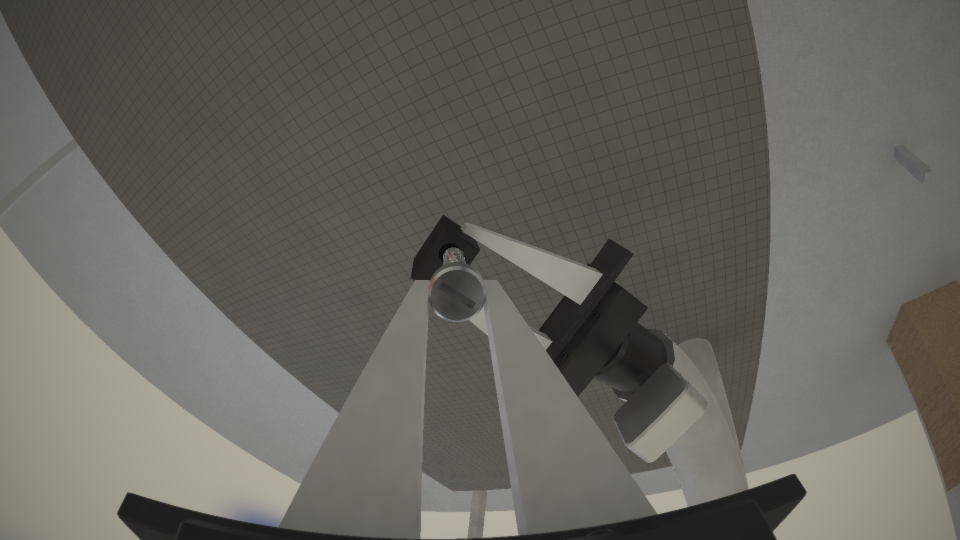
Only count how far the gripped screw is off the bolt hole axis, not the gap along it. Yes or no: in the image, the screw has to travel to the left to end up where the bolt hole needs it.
Yes

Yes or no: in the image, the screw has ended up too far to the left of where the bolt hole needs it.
No

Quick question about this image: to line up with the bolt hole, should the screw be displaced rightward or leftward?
It should be displaced leftward.

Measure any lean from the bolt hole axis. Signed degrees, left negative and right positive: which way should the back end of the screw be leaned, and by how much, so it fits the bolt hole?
+2°

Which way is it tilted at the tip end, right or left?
right

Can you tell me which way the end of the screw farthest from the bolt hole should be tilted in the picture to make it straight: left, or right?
Right

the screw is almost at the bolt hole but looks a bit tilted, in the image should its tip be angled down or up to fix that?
its tip should be angled up.

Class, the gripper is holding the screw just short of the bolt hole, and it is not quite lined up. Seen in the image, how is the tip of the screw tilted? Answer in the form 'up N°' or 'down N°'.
down 2°
